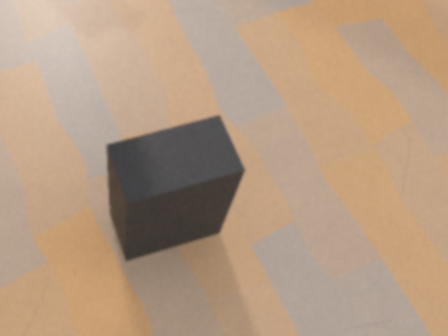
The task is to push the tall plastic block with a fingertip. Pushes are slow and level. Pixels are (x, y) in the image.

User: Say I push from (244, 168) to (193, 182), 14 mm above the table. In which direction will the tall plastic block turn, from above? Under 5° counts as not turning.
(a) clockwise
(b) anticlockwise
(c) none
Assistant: b

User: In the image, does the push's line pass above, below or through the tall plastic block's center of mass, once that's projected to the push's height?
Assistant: Above it

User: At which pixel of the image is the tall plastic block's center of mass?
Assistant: (169, 193)

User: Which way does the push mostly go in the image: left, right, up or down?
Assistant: left
